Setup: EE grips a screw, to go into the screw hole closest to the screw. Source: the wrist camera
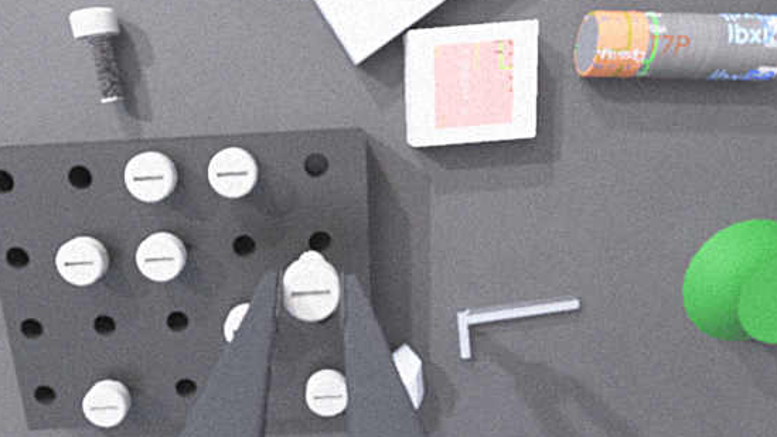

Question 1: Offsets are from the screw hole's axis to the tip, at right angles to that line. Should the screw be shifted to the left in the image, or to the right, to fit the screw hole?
It should be shifted to the right.
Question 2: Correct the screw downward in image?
Yes
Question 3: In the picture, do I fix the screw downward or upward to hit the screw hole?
Fix it downward in the picture.
